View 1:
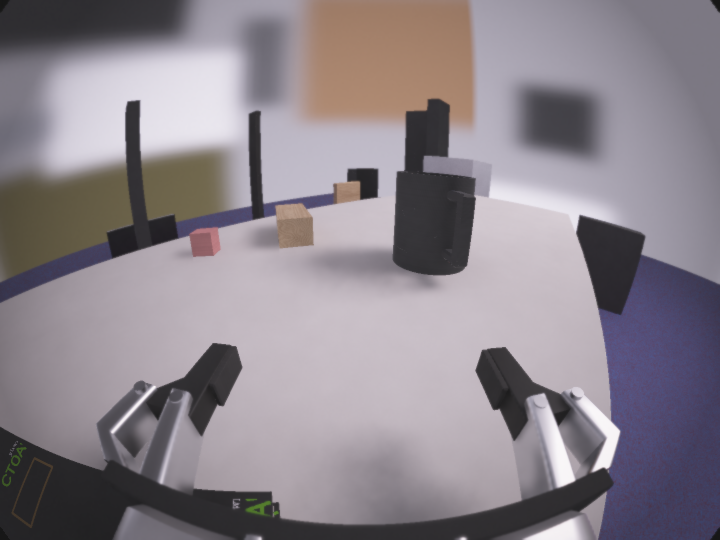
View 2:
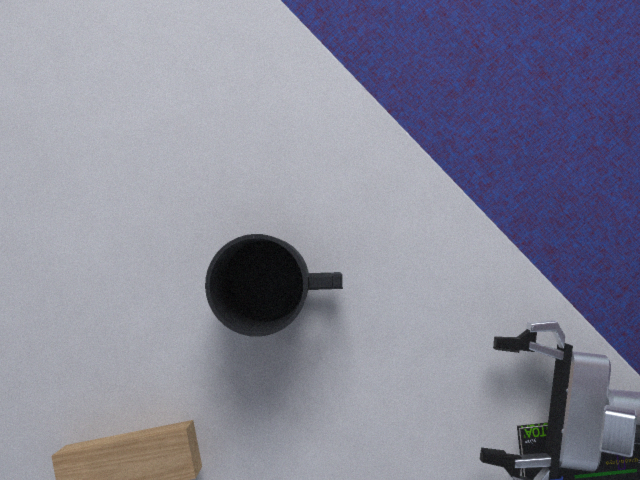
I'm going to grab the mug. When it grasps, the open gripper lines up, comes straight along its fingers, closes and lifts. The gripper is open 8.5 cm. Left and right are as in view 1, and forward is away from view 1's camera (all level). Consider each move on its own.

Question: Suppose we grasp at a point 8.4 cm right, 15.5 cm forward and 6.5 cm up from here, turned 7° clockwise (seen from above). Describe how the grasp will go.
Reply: The fingers miss it, and close on air.

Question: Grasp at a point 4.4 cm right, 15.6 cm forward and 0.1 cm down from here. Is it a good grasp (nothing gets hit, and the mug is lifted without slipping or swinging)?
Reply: No

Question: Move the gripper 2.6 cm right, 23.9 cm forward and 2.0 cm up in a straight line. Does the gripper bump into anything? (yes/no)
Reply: yes

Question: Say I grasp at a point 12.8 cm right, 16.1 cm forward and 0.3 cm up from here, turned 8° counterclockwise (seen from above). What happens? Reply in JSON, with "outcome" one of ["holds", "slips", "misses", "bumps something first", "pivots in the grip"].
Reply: {"outcome": "bumps something first"}

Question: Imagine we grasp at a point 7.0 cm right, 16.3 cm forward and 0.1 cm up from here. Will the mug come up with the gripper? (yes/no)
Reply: yes

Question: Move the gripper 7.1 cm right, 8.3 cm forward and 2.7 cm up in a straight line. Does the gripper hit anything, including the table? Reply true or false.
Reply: false

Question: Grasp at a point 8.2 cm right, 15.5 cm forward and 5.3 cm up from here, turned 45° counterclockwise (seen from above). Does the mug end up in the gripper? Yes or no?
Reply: No

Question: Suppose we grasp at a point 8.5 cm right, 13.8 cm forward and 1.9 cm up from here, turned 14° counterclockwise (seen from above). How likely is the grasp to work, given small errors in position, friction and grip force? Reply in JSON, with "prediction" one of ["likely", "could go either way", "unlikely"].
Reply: {"prediction": "could go either way"}

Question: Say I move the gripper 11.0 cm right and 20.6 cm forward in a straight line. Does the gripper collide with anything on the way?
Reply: Yes.

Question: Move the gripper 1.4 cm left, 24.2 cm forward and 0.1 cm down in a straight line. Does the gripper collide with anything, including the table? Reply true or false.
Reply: true
